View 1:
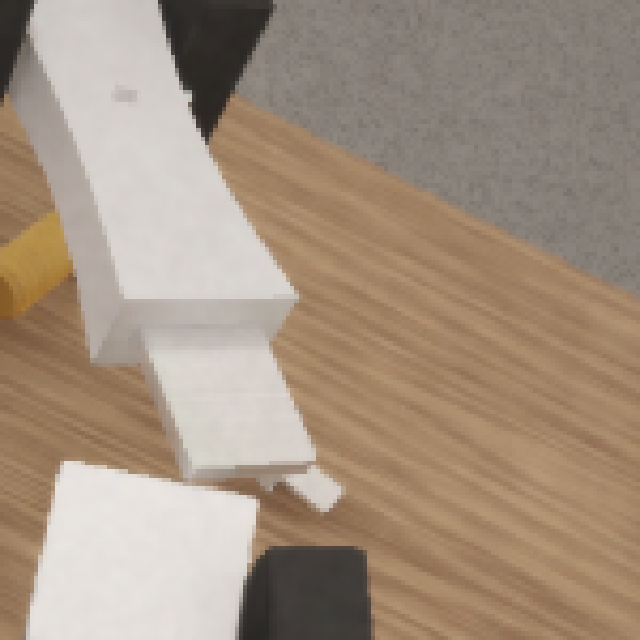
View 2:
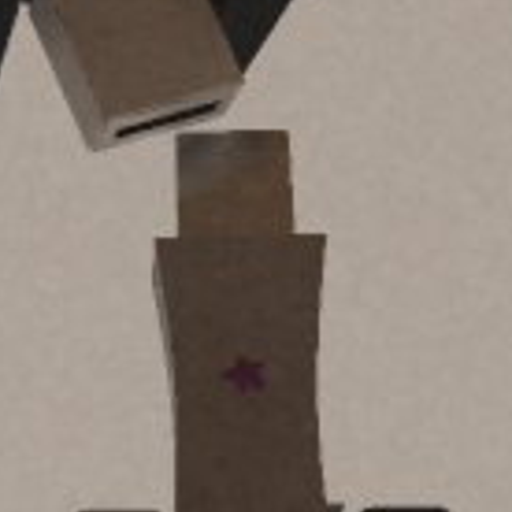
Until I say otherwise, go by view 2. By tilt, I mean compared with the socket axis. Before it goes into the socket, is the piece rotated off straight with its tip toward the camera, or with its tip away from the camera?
It's rotated with its tip away from the camera.
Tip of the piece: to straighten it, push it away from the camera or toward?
Toward
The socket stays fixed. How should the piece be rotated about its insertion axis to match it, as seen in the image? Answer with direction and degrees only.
clockwise 14.8 degrees
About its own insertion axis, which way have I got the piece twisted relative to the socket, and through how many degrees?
Counterclockwise, through 14.8 degrees.
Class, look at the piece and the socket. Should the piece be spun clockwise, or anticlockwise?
clockwise
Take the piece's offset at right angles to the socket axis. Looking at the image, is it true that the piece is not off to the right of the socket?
No
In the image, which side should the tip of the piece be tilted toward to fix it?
Left
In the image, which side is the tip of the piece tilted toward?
Right
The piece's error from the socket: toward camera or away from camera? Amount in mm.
Away from camera, 6 mm.
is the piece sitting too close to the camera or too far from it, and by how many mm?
too far from the camera, 6 mm
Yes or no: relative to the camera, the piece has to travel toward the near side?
Yes
